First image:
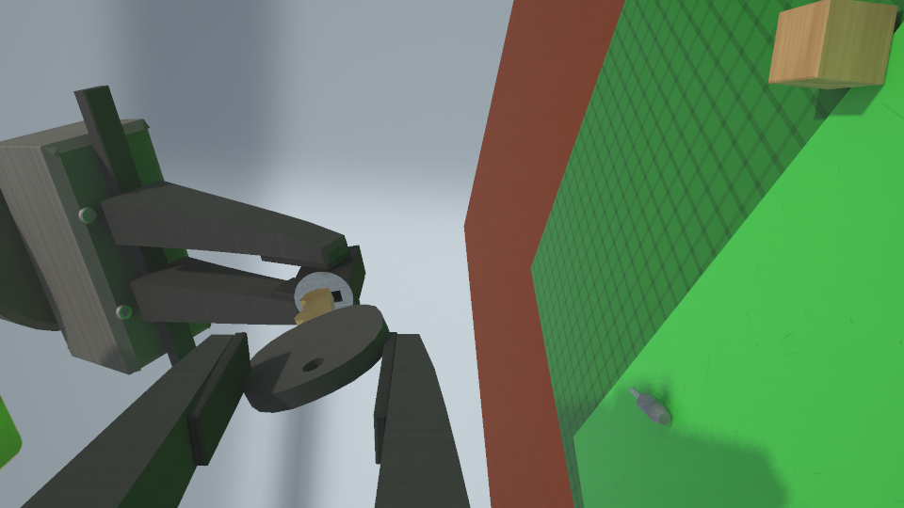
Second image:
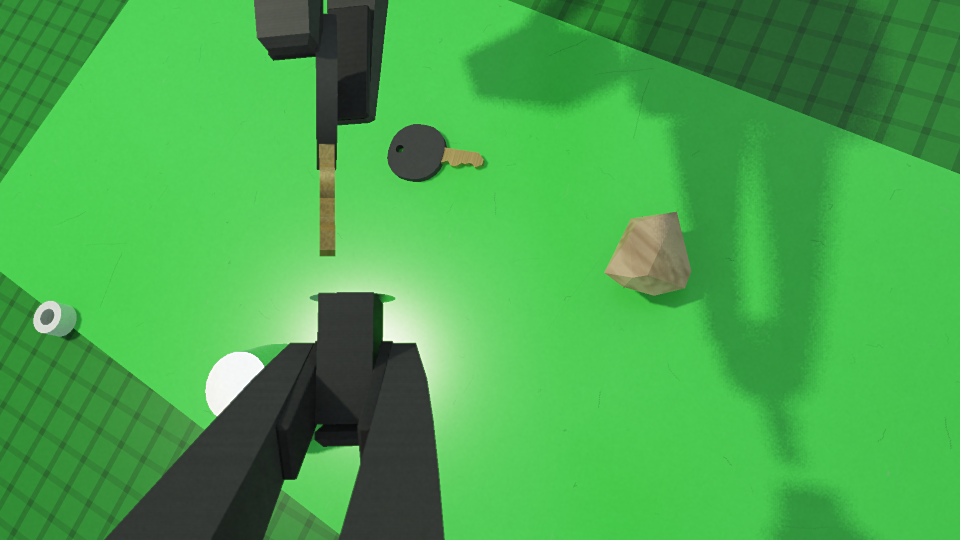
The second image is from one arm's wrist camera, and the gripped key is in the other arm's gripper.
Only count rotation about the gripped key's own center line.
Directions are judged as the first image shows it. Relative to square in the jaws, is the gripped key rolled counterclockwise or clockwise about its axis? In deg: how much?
22 degrees counterclockwise
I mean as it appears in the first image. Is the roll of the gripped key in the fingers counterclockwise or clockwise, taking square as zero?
counterclockwise
